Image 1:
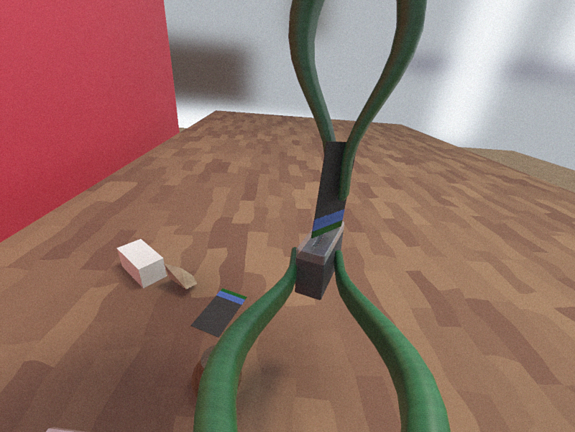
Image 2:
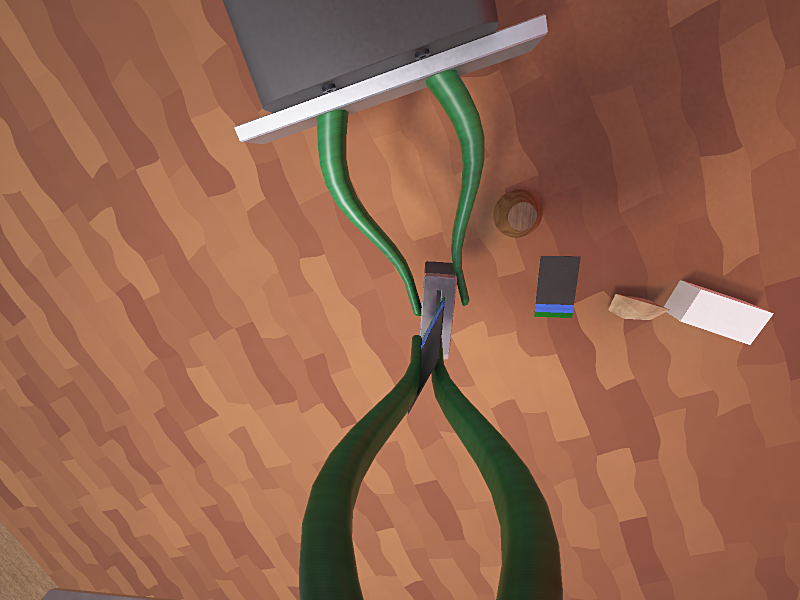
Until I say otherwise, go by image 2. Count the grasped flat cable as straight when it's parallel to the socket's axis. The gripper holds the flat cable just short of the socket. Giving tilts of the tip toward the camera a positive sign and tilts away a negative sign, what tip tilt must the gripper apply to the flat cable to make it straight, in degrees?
-5°
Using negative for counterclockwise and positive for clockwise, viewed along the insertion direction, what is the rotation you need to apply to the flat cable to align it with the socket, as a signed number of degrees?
-19°
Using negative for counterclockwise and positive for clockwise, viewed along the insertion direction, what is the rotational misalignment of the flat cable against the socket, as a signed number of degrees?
+19°
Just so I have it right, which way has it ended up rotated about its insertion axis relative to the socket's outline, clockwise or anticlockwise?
Clockwise
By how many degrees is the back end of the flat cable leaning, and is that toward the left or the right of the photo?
4°, toward the left.
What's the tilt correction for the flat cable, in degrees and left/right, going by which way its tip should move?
4° left
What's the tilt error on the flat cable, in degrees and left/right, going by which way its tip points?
4° right
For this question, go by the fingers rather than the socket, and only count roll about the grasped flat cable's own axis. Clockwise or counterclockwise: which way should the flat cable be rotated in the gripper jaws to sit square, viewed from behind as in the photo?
Counterclockwise
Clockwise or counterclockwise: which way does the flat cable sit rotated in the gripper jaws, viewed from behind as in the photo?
Clockwise
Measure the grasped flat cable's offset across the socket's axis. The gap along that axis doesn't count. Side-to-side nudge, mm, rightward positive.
2.2 mm
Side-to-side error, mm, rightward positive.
-2.2 mm
